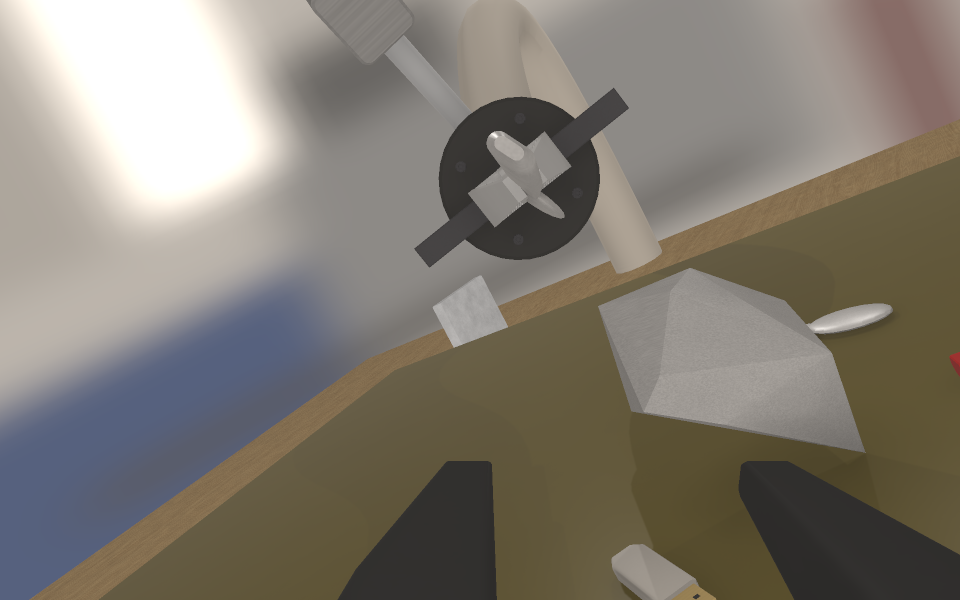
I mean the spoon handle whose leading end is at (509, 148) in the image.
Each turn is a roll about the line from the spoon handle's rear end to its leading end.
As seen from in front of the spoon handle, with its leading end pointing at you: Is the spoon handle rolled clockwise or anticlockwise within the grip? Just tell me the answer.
Anticlockwise

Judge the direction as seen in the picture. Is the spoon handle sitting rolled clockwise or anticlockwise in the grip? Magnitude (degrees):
Anticlockwise, 18°

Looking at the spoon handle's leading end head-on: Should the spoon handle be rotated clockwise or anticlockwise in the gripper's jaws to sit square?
Clockwise

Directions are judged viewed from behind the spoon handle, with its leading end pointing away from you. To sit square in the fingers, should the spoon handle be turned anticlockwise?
Yes
